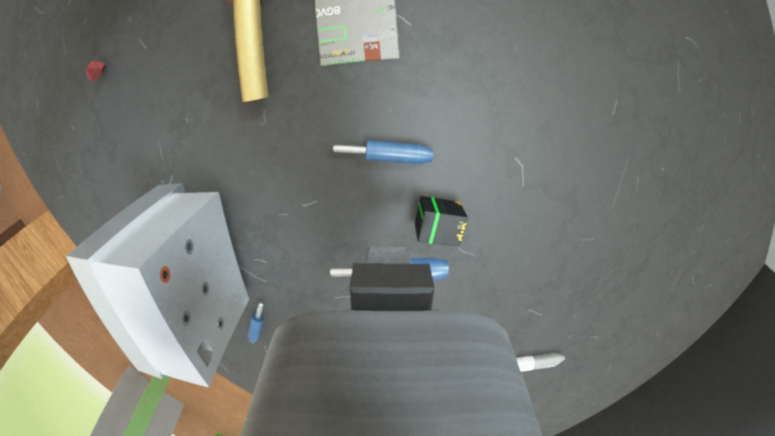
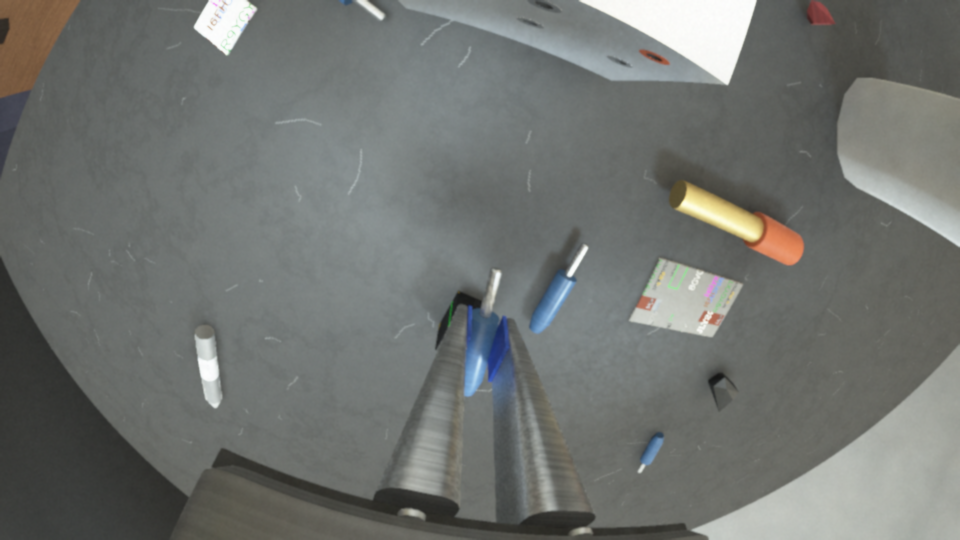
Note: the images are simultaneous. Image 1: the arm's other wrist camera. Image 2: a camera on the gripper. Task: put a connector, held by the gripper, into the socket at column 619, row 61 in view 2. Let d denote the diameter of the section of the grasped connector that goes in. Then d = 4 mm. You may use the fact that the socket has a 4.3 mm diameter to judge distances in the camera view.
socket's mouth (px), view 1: (189, 246)
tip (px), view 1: (331, 272)
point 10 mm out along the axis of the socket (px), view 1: (204, 247)
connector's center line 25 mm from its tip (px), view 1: (385, 271)
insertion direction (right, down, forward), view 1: [-1.00, -0.01, -0.01]
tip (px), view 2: (496, 268)
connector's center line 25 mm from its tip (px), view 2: (480, 332)
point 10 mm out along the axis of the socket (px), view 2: (607, 91)
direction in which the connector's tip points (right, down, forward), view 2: [0.21, -0.90, -0.37]
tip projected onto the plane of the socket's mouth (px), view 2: (586, 45)
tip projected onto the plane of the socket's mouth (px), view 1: (195, 264)

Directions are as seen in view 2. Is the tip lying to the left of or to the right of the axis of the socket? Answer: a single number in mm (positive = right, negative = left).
-10.5

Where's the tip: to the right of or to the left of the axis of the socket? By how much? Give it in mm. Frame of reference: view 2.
10.5 mm left

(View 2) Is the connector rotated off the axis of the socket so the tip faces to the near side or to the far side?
far side

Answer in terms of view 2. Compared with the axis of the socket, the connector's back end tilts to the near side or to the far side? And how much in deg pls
3.6° to the near side

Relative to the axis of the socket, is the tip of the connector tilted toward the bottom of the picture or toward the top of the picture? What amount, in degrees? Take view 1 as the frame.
2.2° down
